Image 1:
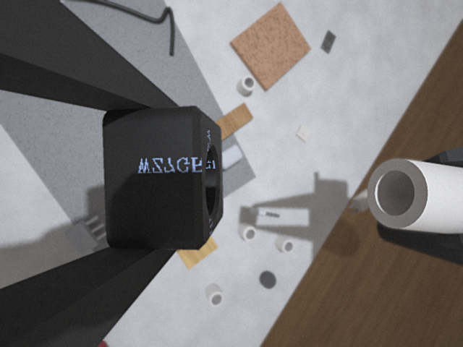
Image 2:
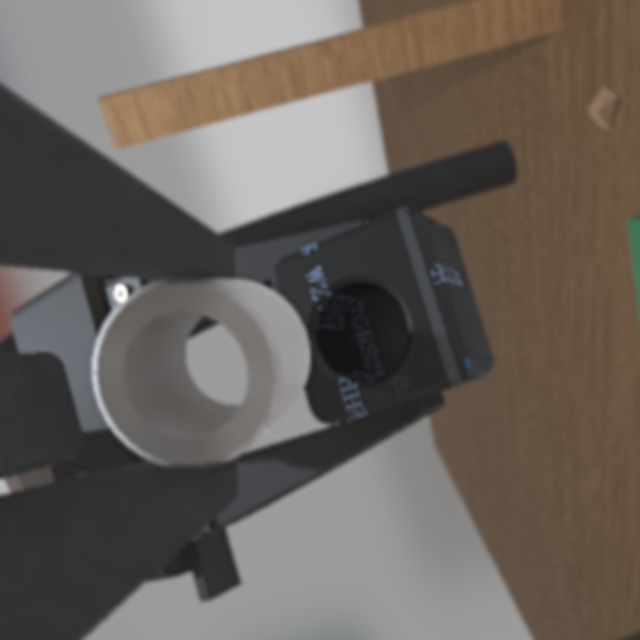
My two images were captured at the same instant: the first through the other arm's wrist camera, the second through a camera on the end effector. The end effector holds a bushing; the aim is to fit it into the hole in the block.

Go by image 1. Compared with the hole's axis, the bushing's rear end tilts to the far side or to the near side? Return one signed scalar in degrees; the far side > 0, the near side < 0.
+17
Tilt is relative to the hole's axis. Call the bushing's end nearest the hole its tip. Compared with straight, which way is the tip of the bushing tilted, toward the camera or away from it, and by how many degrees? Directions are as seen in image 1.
Toward the camera, 17°
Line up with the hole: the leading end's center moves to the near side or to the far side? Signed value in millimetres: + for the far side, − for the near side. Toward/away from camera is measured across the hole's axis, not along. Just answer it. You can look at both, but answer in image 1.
-3
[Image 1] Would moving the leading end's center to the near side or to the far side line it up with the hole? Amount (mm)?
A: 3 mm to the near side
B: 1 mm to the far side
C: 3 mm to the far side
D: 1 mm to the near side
A
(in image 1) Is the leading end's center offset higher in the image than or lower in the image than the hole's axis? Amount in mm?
Lower, 4 mm
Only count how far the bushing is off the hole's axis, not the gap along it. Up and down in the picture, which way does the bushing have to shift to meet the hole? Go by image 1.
Up
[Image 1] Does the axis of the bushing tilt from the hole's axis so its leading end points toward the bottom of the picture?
No
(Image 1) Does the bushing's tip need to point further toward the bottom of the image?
Yes
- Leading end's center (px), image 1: (393, 192)
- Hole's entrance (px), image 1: (213, 181)
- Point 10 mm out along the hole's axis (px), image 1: (241, 181)
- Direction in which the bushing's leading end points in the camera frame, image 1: [-0.98, -0.13, -0.15]
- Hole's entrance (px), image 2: (358, 332)
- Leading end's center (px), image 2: (234, 355)
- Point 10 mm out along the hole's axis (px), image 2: (342, 332)
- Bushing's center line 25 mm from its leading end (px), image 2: (184, 375)
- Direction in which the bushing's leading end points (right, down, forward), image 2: [0.06, -0.12, 0.99]
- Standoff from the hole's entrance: 62 mm
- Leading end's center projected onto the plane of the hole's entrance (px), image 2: (374, 347)
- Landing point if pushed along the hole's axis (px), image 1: (215, 193)
